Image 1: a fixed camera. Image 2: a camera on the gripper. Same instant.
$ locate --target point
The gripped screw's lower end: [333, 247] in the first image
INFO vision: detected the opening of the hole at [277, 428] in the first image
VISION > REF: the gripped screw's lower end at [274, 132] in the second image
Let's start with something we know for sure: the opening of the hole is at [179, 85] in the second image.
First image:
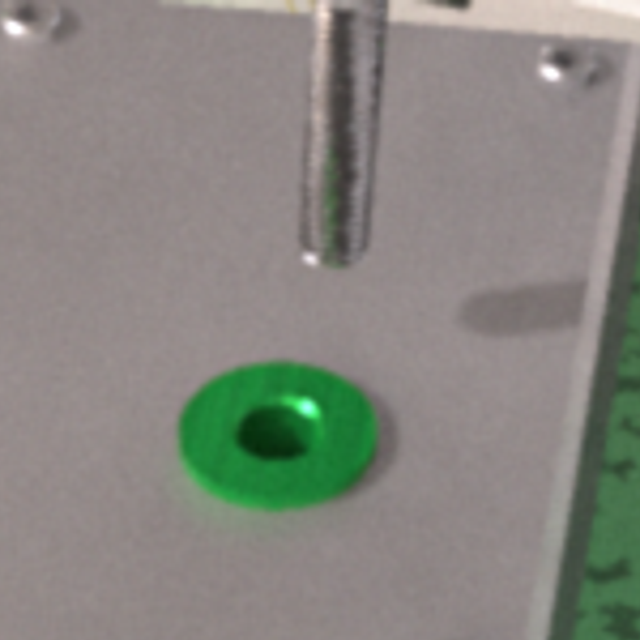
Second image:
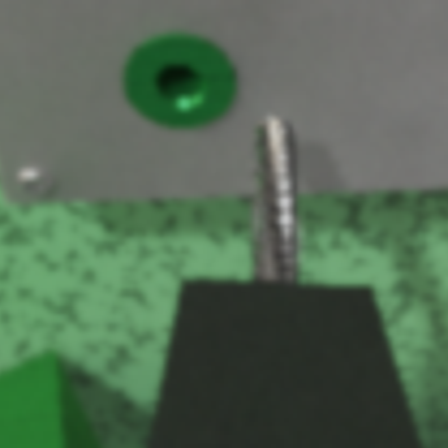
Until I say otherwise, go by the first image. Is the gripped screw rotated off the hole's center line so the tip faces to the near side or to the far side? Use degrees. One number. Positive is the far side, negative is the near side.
0
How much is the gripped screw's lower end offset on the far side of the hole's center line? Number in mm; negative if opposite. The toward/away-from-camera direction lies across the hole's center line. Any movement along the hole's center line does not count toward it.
11
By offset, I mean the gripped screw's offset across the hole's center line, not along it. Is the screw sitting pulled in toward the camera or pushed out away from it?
Pushed out away from the camera, 11 mm.
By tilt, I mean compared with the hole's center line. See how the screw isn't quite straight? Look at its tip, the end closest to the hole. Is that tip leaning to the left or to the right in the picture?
Left
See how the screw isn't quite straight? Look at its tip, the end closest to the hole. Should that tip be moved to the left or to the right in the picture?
Right
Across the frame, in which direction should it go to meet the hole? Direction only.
left
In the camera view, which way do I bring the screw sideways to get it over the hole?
To the left
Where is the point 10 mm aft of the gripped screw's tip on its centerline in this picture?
[342, 131]
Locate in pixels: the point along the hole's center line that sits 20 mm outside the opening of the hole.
[271, 200]
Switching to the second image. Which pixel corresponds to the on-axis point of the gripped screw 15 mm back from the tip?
[275, 231]
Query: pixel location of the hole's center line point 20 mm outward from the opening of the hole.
[164, 201]
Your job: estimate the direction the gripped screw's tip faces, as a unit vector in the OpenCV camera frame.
[0.03, -0.63, 0.77]
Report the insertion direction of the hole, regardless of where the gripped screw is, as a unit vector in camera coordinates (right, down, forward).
[0.05, -0.58, 0.81]
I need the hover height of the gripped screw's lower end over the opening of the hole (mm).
7
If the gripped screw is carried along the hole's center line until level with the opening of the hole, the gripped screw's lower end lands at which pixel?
[275, 95]
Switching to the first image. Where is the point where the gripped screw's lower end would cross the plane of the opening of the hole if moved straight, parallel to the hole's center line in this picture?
[334, 321]
